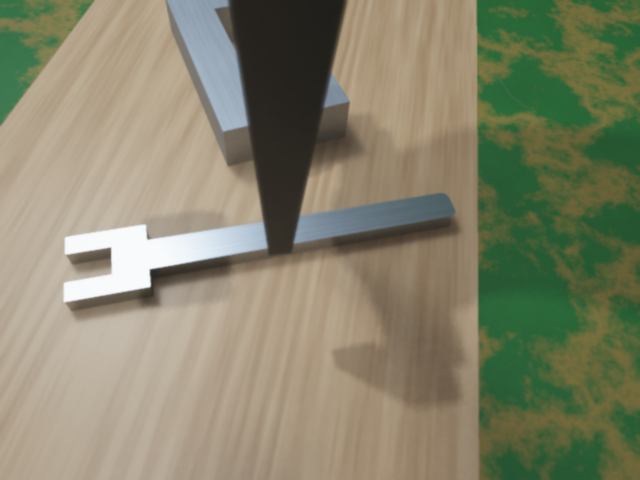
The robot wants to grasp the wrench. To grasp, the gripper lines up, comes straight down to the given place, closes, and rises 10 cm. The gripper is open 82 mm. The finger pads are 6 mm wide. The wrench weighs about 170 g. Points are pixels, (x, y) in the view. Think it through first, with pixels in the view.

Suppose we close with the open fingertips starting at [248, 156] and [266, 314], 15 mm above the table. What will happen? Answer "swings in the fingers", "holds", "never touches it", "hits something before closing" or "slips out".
Way in: clear.
Between the pads: nothing. They close 7 mm short of it.
Answer: never touches it
